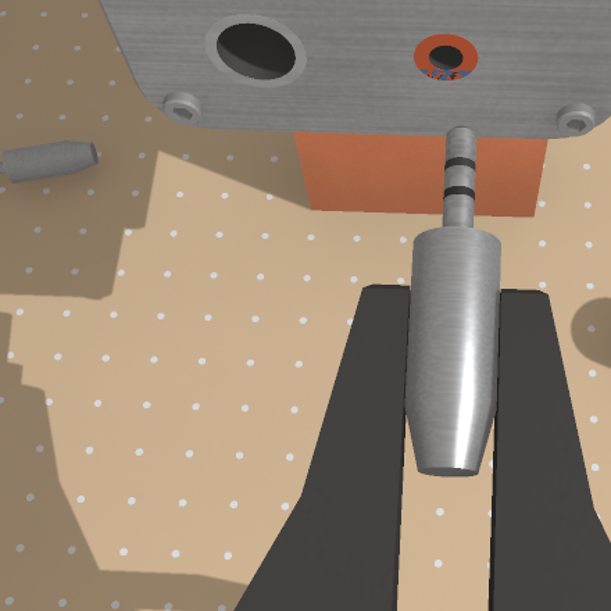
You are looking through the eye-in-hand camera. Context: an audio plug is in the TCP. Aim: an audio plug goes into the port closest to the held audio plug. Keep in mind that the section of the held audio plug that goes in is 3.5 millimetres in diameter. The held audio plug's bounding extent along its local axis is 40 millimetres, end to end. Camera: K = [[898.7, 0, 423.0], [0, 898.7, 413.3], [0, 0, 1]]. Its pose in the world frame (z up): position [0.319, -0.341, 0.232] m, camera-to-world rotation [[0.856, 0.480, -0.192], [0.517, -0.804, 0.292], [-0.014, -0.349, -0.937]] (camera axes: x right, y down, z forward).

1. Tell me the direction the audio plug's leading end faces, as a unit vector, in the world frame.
[-0.47, 0.87, 0.13]
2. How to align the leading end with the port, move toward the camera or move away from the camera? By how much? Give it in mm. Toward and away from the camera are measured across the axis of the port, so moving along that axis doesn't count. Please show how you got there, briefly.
Leading end at [461, 131], port at [445, 57]
Gap along the axis ≈ 9.8 mm
Pushed straight in, it lands at [464, 63]
Its miss has a component of 5.1 px away from the camera
Scale that way ≈ 6.07 px/mm
Offset = 5.1 / 6.07 = 0.8 mm
Final answer: Toward, 0.8 mm
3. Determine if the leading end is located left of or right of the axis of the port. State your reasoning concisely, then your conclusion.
Leading end at [461, 131], port at [445, 57]
Gap along the axis ≈ 9.8 mm
Pushed straight in, it lands at [464, 63]
Its miss has a component of 18.6 px right
Scale that way ≈ 8.46 px/mm
Offset = 18.6 / 8.46 = 2.2 mm
Final answer: Right
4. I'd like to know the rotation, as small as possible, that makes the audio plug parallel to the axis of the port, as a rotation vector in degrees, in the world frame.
[-7, -4, 0]
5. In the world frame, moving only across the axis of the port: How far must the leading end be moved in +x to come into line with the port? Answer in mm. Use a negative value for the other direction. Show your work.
Move right ≈ -2.2 mm, along [0.88, 0.48, -0.01]
Move away from the camera ≈ -0.8 mm, along [-0.01, -0.01, -1.00]
x: -2.2 × 0.88 + -0.8 × -0.01 = -1.9 mm
Final answer: -1.9
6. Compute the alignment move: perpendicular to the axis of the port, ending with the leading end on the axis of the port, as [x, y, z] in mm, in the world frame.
[-1.9, -1.0, 0.9]
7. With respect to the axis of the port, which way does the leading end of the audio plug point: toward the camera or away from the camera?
Toward
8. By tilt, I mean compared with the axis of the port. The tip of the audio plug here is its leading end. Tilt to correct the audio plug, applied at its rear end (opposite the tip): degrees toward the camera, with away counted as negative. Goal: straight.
7°
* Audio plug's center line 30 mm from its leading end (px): [451, 383]
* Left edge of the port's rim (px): [428, 57]
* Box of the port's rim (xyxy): [428, 45, 463, 69]
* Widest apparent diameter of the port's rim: 34 px
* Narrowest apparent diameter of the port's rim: 25 px
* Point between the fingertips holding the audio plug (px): [455, 295]
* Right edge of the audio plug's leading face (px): [472, 131]
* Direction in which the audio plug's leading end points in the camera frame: [0.05, -0.97, 0.22]
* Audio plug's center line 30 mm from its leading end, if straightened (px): [452, 371]
